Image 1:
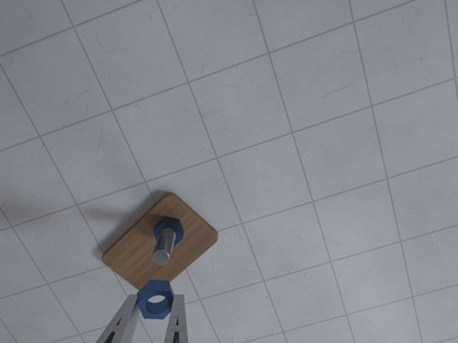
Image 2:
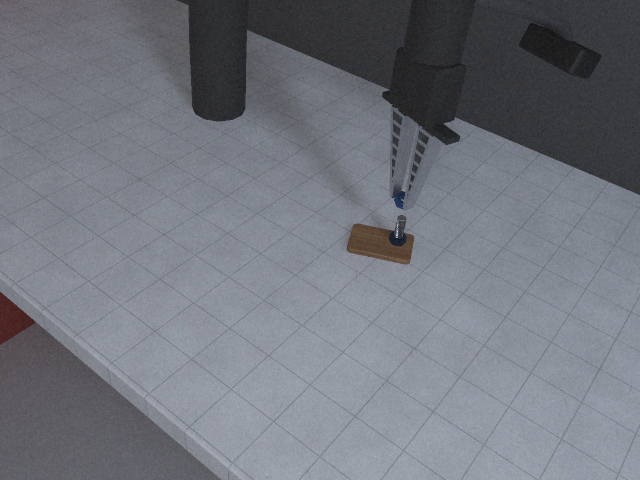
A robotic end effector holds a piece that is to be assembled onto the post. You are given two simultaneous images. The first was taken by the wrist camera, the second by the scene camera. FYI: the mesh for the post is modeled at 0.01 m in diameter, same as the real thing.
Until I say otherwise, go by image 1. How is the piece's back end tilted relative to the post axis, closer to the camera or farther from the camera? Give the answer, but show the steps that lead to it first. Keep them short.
Leading end at (156, 293)
10 mm back along its center line: (157, 307)
If it were straight, that would be at (151, 307)
The difference has a component of 1.5 px closer to the camera
At about 1.74 px/mm, that's 1.5 / 1.74 = 0.9 mm
Its back end leans asin(0.9 / 10) = 5° that way, so its leading end points farther from the camera
=> Closer

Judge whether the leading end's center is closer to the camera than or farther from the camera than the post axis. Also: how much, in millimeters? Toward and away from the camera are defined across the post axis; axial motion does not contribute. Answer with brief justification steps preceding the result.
Image 1: leading end at (156, 293), post at (160, 257)
Image 2: leading end at (402, 203), post at (402, 217)
Let g be the gap along the axis, d the offset away from image 1's camera, and s the offset to the right in image 1
s ≈ 3.1 mm
In image 1 it looks 16.8 mm out along the axis: 0.57 g + 0.82 d - 0.01 s = 16.8
In image 2 it looks 14.4 mm out along the axis: 0.79 g - 0.29 d - 0.54 s = 14.4
Solving: g = 22.2 mm, d = 5.1 mm
=> 5.1 mm farther

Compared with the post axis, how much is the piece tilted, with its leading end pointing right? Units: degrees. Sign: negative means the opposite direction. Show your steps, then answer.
Leading end at (156, 293)
10 mm back along its center line: (157, 307)
If it were straight, that would be at (151, 307)
The difference has a component of 5.1 px right
At about 2.17 px/mm, that's 5.1 / 2.17 = 2.4 mm
Its back end leans asin(2.4 / 10) = 14° that way, so its leading end points left
=> -14

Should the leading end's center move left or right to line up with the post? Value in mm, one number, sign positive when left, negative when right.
3.1

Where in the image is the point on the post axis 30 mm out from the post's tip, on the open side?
(148, 294)

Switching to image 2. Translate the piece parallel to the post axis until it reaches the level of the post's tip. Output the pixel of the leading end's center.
(398, 220)

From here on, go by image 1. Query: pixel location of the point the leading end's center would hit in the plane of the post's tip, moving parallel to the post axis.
(163, 266)
